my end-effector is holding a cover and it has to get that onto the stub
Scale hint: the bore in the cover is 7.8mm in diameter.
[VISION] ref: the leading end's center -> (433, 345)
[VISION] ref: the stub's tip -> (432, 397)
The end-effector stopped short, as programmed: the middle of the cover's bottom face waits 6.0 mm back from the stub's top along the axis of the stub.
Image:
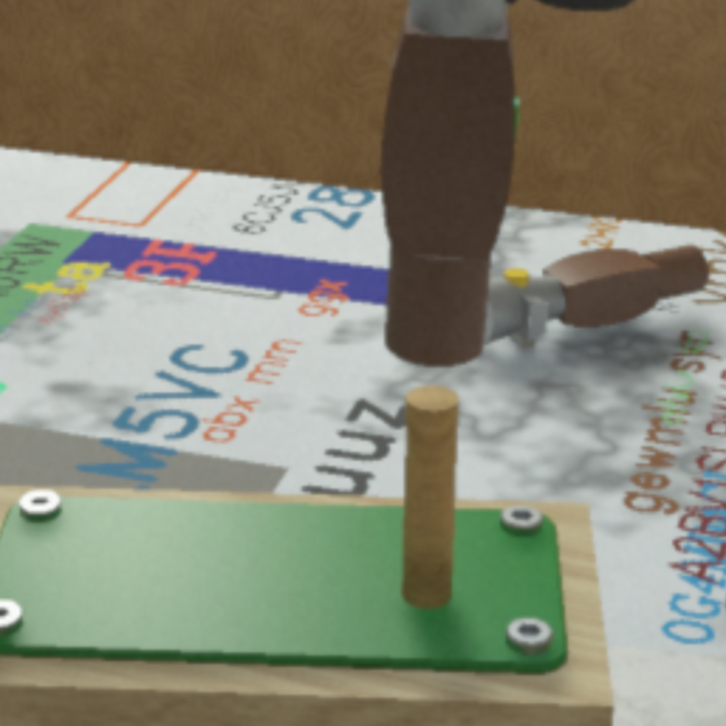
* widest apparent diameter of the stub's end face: 53 px
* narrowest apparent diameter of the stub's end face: 25 px
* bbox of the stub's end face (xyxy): [406, 385, 459, 410]
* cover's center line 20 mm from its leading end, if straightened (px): (437, 209)
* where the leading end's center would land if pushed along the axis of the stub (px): (432, 384)
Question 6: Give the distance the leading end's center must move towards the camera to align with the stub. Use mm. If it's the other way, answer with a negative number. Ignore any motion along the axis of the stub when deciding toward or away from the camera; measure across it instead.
4.0
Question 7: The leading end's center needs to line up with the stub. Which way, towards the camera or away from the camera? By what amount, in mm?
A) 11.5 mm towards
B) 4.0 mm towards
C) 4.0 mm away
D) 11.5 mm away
B
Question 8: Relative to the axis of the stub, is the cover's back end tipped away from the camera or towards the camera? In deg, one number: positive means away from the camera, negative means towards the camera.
-1
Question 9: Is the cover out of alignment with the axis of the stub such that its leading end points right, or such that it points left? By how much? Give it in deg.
2° left
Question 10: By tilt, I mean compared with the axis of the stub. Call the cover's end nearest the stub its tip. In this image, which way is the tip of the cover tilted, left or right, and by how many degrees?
Left, 2 degrees
